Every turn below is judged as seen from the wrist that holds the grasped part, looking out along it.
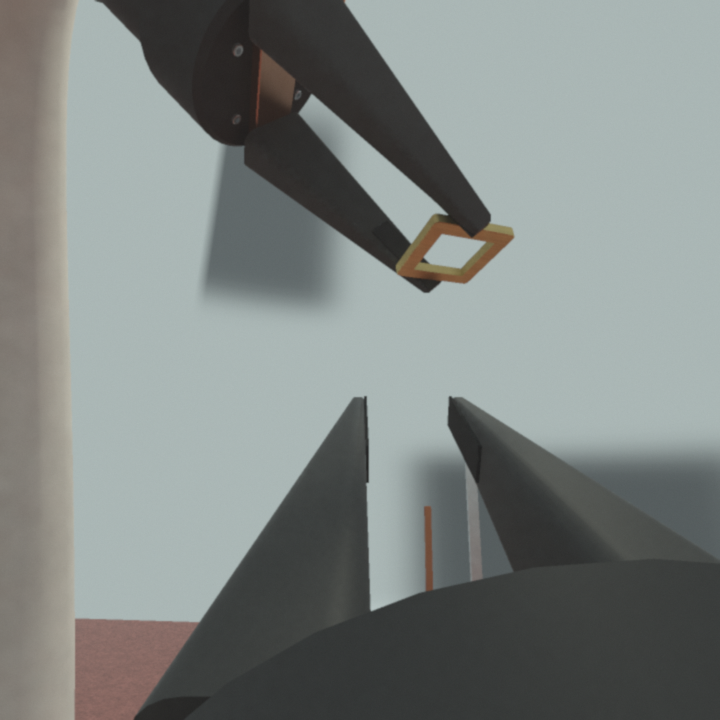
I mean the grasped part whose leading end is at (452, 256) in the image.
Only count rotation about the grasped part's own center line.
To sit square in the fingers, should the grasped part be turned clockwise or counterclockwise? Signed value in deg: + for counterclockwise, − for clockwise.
-4.0
